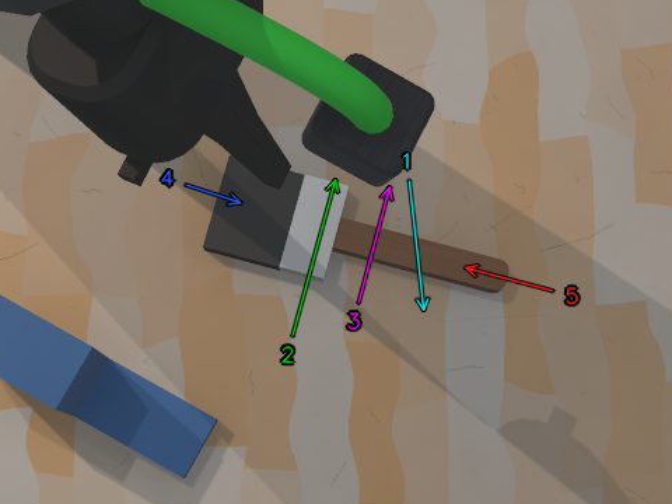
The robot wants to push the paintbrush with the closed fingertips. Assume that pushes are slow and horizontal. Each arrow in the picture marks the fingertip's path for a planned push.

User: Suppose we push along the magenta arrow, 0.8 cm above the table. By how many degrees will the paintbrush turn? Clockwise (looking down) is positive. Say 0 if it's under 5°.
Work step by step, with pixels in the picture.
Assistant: The push goes from (358, 302) to (389, 187).
In the picture, it goes mostly up.
The center of mass is at (327, 232).
The push's line passes right of the center of mass.
Pushing up, right of the center of mass, turns it counterclockwise.
Answer: -36
